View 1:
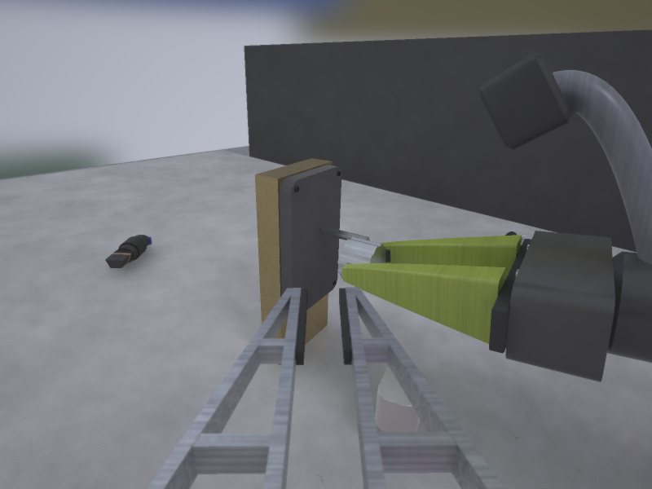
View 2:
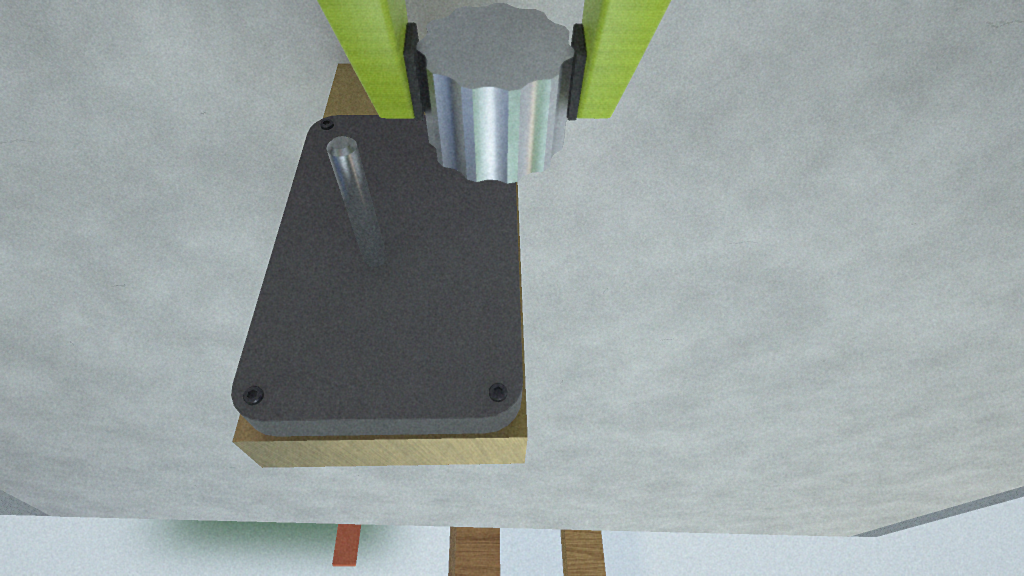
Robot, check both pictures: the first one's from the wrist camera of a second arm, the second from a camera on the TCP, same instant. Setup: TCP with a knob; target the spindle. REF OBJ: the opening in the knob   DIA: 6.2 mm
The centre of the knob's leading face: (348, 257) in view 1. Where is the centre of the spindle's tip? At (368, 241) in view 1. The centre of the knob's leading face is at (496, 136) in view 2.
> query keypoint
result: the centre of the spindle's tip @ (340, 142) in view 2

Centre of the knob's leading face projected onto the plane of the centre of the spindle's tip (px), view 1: (346, 257)
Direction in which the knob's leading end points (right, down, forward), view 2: [-0.02, 0.58, 0.82]
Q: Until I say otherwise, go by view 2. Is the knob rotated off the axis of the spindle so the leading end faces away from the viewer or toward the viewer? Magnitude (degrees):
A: 0.0 degrees
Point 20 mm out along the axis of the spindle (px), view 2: (311, 47)
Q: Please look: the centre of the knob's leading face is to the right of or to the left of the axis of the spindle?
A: Right
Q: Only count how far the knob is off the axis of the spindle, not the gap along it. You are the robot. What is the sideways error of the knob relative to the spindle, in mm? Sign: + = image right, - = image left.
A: +30.1 mm
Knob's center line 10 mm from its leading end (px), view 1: (363, 262)
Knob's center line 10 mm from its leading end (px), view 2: (496, 91)
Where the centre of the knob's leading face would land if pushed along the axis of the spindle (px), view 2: (496, 142)
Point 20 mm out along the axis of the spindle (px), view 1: (396, 248)
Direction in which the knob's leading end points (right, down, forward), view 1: [-0.84, -0.22, 0.49]
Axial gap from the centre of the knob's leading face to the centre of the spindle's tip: 1.5 mm
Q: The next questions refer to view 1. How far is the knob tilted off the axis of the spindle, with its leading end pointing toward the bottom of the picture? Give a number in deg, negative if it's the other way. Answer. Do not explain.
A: 0.0
